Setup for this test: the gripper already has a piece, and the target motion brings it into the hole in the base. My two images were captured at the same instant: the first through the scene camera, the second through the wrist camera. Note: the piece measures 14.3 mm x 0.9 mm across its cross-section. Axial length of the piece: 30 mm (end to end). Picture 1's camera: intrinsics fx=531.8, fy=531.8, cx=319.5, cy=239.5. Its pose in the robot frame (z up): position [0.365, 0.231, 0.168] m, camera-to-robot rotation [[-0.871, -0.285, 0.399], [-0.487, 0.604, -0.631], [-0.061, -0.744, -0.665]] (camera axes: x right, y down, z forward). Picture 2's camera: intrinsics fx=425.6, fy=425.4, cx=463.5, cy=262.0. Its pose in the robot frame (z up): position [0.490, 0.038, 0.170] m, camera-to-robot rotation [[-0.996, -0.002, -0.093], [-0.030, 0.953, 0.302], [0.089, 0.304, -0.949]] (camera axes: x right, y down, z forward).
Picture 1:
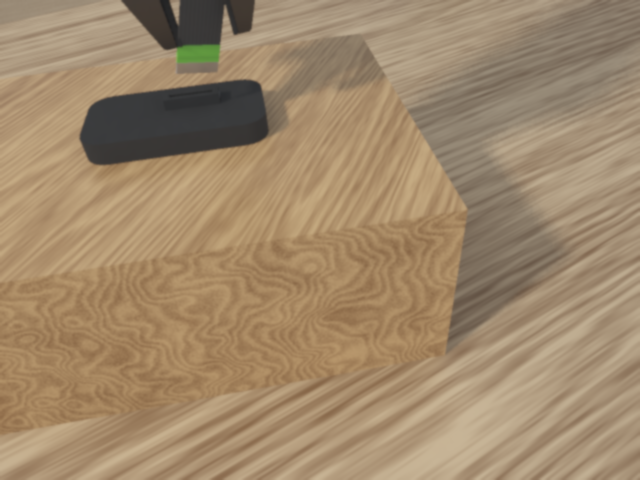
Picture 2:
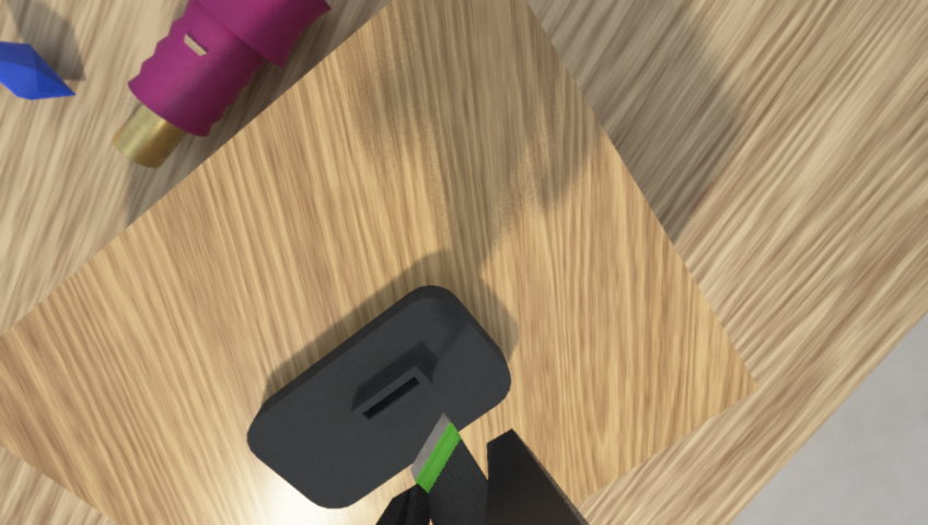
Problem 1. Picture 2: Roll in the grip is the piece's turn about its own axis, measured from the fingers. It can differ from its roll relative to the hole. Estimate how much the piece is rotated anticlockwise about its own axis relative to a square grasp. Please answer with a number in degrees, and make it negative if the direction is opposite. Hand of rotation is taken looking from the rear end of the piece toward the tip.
17

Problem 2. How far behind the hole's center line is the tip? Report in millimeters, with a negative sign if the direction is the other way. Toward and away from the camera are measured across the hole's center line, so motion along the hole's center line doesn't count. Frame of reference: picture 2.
3.2

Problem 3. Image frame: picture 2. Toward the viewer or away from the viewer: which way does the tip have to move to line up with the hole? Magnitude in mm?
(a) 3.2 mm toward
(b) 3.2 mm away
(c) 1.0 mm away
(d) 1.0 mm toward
a

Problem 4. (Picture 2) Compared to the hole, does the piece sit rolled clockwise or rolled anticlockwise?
Anticlockwise

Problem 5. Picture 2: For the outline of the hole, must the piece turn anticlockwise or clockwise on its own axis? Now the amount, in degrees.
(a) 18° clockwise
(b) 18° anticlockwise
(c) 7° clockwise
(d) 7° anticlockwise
a

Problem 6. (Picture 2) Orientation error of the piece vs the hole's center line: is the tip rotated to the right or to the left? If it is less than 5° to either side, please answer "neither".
Left

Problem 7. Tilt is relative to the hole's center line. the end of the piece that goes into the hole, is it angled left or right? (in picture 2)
left

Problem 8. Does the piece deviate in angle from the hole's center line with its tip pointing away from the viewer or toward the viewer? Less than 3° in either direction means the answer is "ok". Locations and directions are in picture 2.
Away

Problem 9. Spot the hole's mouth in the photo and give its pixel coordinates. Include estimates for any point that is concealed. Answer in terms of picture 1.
[191, 92]

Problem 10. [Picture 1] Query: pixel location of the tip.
[197, 72]

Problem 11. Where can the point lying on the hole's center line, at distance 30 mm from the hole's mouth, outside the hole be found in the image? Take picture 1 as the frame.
[170, 7]

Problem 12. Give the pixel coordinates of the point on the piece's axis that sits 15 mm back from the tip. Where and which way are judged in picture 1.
[200, 30]

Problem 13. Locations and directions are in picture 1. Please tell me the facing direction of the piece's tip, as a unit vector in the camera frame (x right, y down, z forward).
[-0.23, 0.68, 0.69]

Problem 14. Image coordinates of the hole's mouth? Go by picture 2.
[391, 398]

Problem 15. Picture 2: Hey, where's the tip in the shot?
[428, 441]

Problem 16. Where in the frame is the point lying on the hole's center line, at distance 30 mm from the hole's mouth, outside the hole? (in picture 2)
[378, 504]

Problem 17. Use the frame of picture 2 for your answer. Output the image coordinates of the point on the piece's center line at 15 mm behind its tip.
[451, 488]

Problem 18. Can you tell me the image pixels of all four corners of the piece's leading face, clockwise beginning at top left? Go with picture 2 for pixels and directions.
[443, 412], [446, 413], [413, 470], [409, 469]

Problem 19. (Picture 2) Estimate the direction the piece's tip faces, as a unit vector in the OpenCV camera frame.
[-0.37, -0.21, 0.91]

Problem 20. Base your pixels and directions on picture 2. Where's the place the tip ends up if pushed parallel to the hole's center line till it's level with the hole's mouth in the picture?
[427, 410]

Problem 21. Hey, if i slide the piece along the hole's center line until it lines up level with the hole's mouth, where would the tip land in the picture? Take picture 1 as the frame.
[203, 101]
